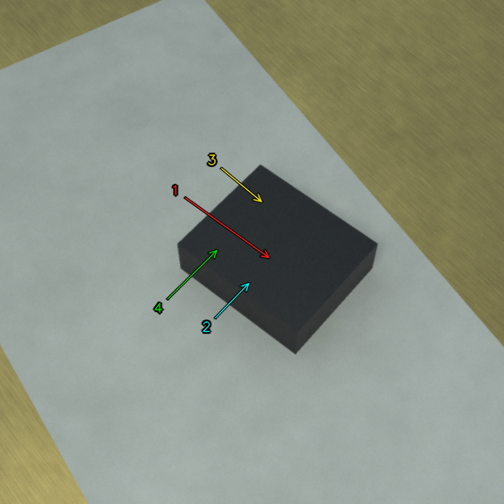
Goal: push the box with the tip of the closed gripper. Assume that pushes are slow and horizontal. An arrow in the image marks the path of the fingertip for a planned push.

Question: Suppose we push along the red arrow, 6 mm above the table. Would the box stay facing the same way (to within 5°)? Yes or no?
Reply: Yes
